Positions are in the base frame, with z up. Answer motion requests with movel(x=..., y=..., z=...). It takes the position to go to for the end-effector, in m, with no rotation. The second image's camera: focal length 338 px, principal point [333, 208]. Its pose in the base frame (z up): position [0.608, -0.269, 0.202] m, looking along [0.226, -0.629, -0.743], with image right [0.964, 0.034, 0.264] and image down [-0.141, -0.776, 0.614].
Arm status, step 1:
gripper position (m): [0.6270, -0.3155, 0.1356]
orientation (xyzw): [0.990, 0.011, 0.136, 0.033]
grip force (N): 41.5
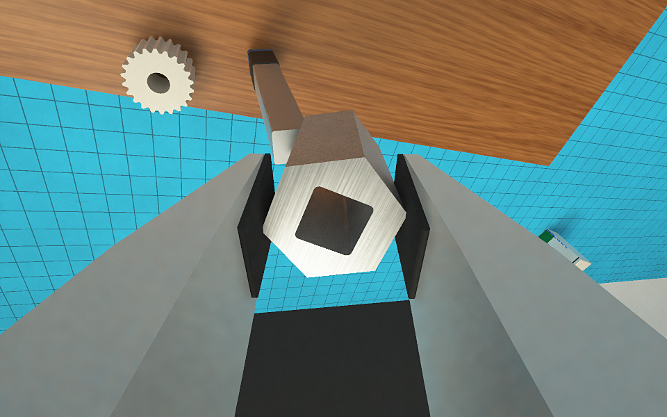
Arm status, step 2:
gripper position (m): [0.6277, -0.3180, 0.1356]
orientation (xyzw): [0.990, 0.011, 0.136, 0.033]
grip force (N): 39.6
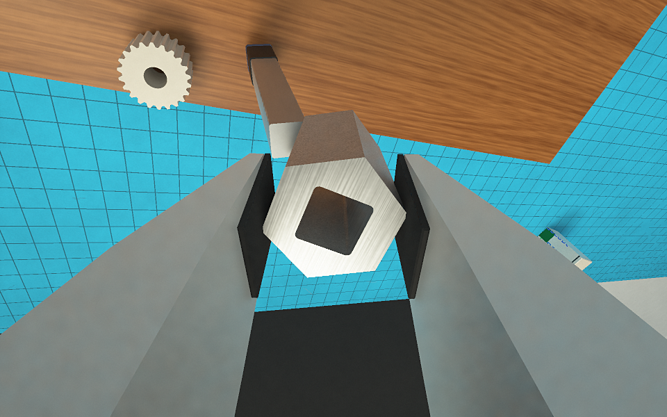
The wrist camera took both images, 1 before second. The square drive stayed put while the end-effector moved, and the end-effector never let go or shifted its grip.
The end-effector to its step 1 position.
movel(x=0.6270, y=-0.3155, z=0.1356)
